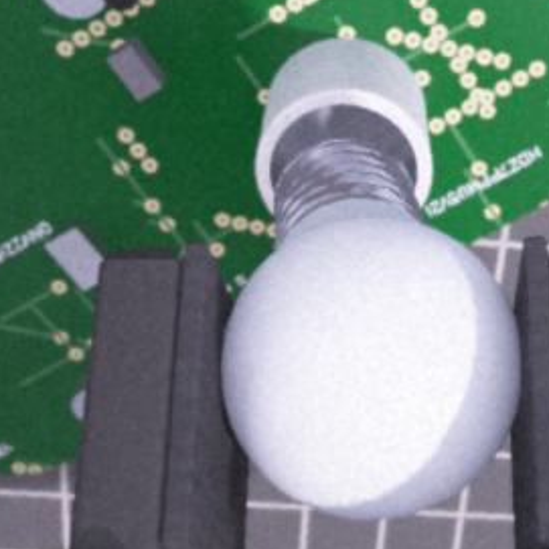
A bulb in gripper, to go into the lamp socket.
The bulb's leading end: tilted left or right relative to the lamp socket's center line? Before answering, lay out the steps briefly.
Leading end at (344, 200)
30 mm back along its center line: (374, 375)
If it were straight, that would be at (338, 379)
The difference has a component of 36.0 px right
At about 13.32 px/mm, that's 36.0 / 13.32 = 2.7 mm
Its tail end leans asin(2.7 / 30) = 5° that way, so its leading end points left
=> Left
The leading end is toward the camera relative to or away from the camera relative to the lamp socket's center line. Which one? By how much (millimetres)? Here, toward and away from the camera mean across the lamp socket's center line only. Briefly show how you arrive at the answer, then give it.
Leading end at (344, 200), lamp socket at (344, 173)
Gap along the axis ≈ 2.5 mm
Pushed straight in, it lands at (344, 188)
Its miss has a component of 15.7 px away from the camera
Scale that way ≈ 9.18 px/mm
Offset = 15.7 / 9.18 = 1.7 mm
=> Away, 1.7 mm
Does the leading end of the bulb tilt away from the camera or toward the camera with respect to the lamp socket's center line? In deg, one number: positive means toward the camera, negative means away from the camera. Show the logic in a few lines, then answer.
Leading end at (344, 200)
30 mm back along its center line: (374, 375)
If it were straight, that would be at (338, 379)
The difference has a component of 4.4 px toward the camera
At about 10.94 px/mm, that's 4.4 / 10.94 = 0.4 mm
Its tail end leans asin(0.4 / 30) = 1° that way, so its leading end points away from the camera
=> -1
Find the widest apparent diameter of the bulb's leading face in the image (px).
139 px
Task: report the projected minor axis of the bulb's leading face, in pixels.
124 px
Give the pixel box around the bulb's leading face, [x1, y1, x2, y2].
[274, 136, 412, 260]
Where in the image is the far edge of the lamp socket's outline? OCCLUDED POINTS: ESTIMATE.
(342, 238)
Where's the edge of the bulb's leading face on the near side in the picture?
(346, 136)
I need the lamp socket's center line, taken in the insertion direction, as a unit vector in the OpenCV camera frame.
[-0.06, -0.49, 0.87]
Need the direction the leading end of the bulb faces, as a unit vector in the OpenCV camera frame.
[-0.15, -0.47, 0.87]
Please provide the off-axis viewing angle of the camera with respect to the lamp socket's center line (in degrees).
25 degrees
